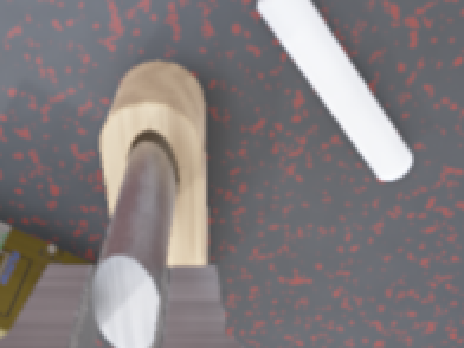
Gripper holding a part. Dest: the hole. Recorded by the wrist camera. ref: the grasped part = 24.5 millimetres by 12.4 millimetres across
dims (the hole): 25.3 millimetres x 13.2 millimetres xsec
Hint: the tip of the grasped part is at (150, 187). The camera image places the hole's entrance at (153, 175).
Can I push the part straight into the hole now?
Yes. It's lined up and straight, so push it straight in.
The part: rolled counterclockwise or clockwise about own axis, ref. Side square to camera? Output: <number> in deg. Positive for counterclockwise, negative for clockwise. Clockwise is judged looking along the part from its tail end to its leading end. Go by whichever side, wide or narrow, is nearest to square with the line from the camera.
14
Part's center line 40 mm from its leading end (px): (128, 299)
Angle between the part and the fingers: 0°
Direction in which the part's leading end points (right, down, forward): [0.01, -0.61, 0.79]
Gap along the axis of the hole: 5 mm
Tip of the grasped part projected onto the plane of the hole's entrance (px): (153, 175)
